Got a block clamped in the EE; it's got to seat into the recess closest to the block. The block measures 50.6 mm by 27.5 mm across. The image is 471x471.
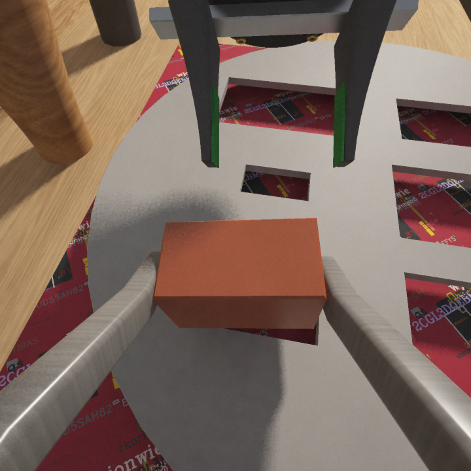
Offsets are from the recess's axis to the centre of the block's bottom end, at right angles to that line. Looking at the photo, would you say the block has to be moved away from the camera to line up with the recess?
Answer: Yes

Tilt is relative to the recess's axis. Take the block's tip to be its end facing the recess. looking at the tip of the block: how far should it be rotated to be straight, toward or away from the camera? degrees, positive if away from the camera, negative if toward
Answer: -2.2°

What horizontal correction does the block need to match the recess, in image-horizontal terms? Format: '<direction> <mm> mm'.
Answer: right 5 mm

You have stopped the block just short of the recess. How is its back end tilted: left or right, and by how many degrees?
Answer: Left, 5.4°

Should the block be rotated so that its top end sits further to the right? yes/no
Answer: yes

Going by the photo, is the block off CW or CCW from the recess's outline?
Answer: It's off 8.5° CCW.

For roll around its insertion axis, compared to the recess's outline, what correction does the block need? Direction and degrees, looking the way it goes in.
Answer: Clockwise 8.5°
